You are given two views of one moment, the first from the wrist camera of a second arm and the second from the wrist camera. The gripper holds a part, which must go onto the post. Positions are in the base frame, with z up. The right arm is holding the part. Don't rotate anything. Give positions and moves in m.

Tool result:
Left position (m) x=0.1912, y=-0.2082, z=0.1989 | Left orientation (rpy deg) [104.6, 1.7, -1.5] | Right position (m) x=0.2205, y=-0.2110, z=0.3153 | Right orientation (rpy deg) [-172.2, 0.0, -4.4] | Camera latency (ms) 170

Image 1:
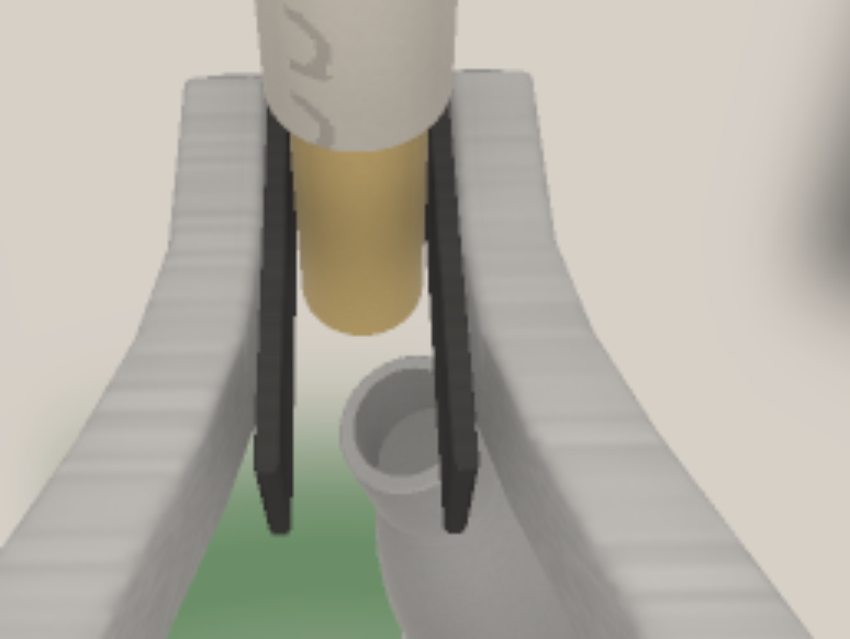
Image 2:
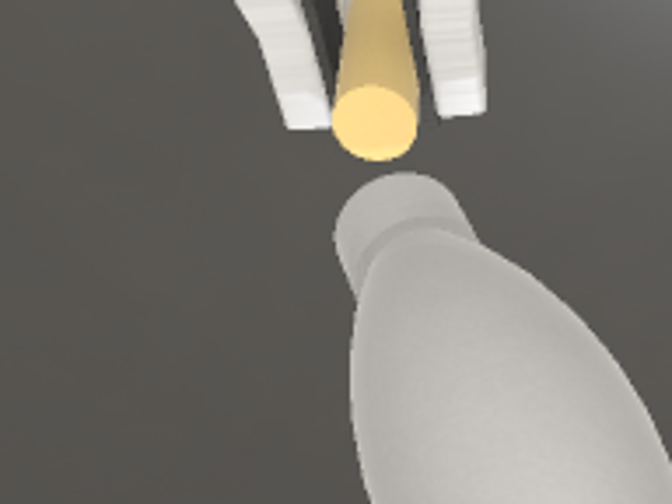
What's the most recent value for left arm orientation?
[104.6, 1.7, -1.5]
